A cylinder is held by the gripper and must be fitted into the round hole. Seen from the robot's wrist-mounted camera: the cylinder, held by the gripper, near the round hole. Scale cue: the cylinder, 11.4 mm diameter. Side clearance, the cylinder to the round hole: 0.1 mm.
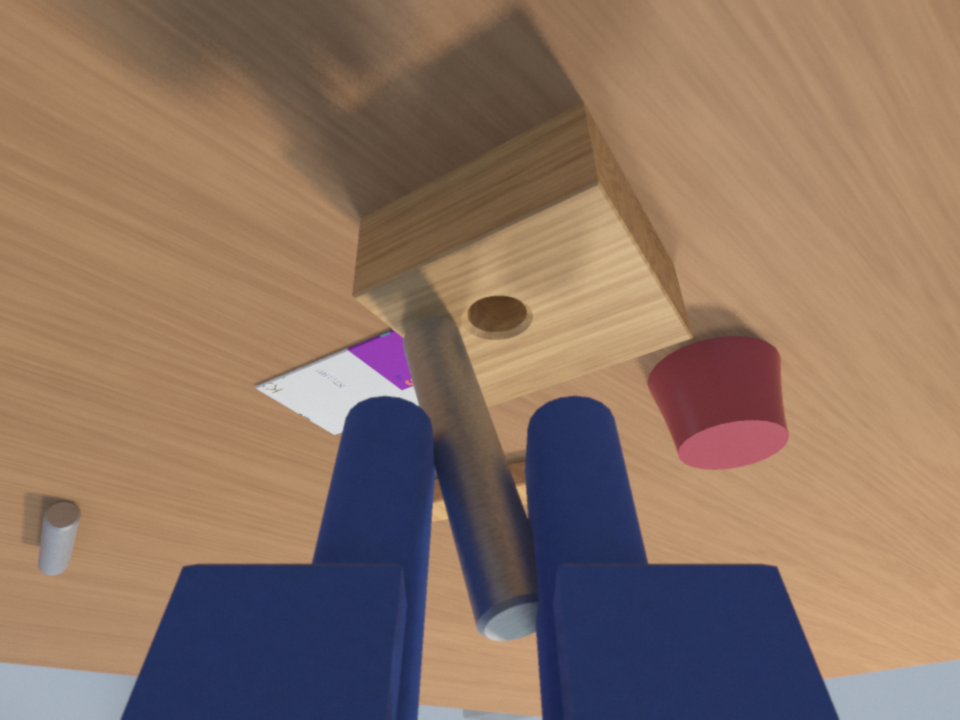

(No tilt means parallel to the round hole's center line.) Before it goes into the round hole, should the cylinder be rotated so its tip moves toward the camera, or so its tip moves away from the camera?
It should be rotated so its tip moves toward the camera.
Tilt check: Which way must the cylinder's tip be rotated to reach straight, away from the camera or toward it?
The tip must be rotated 12° toward the camera.
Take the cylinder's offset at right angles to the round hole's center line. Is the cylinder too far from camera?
Yes
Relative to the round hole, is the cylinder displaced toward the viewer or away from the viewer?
Away from the viewer
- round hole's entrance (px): (497, 318)
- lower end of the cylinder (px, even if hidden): (431, 337)
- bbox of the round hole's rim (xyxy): [467, 299, 527, 336]
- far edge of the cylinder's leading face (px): (433, 355)
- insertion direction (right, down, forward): [-0.03, -0.82, 0.57]
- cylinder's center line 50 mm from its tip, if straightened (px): (425, 600)
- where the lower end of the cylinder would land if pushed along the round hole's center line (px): (431, 330)
